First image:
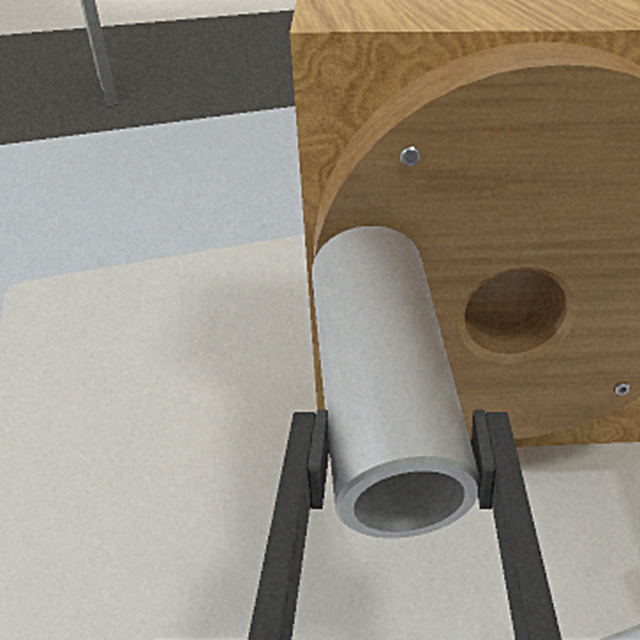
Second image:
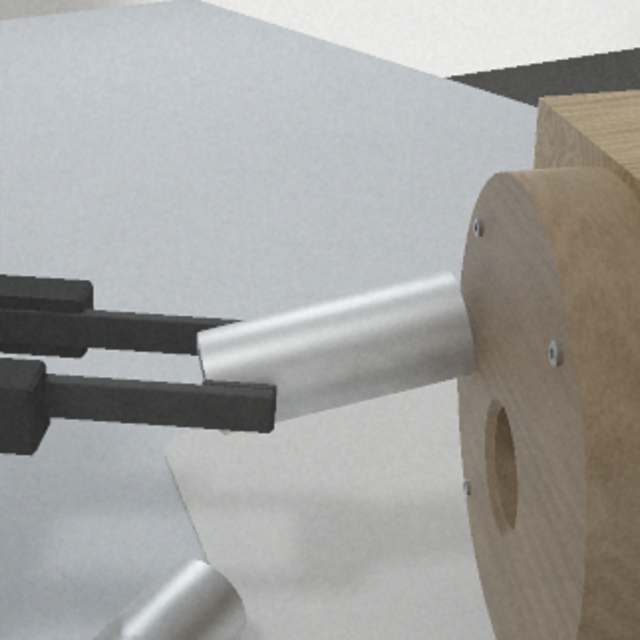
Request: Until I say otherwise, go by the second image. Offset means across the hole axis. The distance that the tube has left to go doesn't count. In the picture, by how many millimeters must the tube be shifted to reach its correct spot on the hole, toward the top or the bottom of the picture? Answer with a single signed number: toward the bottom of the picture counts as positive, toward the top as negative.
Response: +36.0 mm

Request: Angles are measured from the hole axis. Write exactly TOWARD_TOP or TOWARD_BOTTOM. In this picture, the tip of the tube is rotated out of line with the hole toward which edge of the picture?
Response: TOWARD_TOP

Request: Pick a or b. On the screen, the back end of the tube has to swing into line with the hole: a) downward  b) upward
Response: b

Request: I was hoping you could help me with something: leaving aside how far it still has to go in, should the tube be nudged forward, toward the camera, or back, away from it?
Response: forward

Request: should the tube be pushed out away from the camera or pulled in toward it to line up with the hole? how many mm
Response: pulled in toward the camera, 26.5 mm

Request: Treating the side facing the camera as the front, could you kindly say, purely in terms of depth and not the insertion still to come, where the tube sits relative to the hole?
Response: Behind it
